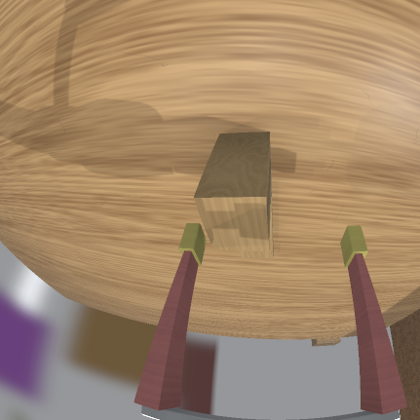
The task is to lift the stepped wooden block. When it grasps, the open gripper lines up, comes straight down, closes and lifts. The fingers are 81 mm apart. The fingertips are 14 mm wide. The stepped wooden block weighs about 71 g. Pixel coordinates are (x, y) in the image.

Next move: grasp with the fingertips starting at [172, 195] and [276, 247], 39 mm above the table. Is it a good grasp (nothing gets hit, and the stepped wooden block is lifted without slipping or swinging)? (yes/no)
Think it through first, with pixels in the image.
Way in: clear.
The fingers overlap it by 21 mm from their tips.
They meet a corner or a slope.
That's too steep for friction to hold.
Answer: no
